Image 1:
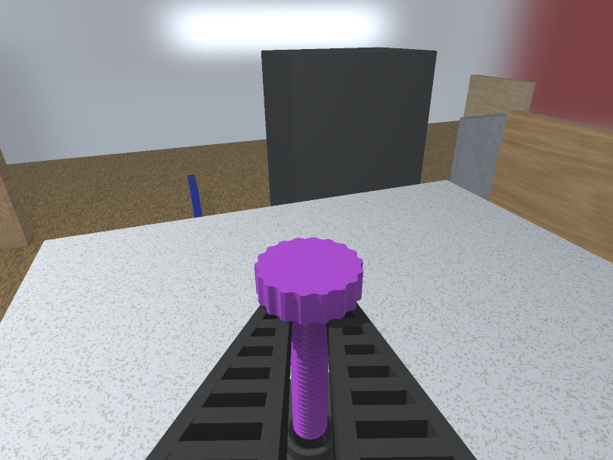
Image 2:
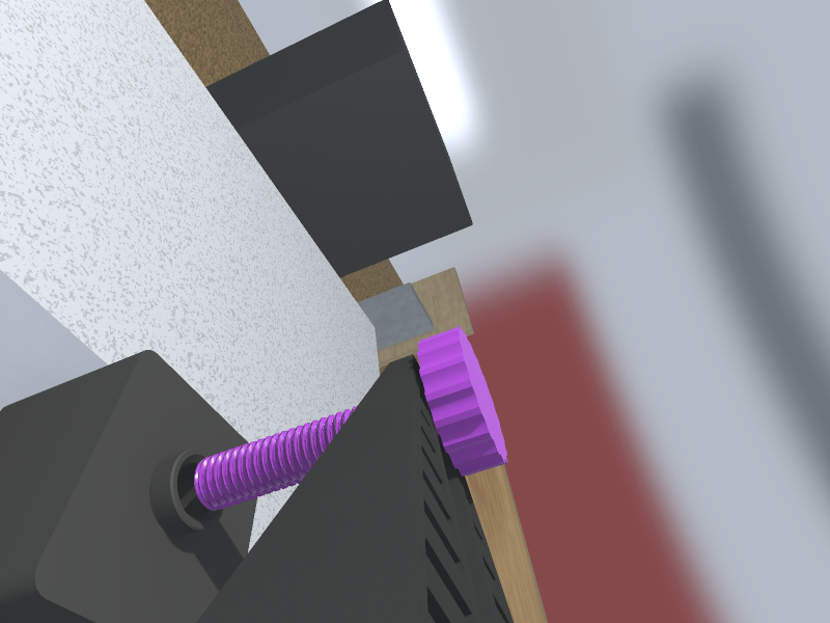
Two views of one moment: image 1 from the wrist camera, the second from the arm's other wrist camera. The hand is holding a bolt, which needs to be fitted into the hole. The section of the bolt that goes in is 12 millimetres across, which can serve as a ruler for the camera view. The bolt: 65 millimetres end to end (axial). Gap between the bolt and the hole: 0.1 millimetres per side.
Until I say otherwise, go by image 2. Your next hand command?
It's lined up and straight, so push it straight in.

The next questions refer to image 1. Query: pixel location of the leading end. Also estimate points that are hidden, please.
[309, 424]

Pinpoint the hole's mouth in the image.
[310, 429]

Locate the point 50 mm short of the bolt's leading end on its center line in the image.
[309, 307]

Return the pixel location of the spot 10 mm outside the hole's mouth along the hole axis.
[309, 409]

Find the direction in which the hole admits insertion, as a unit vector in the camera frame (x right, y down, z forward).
[0.01, 0.89, 0.46]

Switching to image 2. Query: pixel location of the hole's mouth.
[200, 487]

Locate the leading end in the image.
[210, 484]

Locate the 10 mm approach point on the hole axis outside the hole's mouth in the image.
[239, 474]

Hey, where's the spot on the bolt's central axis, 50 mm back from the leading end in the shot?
[416, 415]

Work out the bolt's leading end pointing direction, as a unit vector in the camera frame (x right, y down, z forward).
[-0.93, 0.34, 0.16]

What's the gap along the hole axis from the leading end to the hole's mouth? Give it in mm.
2 mm

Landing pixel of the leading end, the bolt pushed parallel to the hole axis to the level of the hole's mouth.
[200, 487]

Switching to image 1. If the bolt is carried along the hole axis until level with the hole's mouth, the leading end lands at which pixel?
[310, 428]
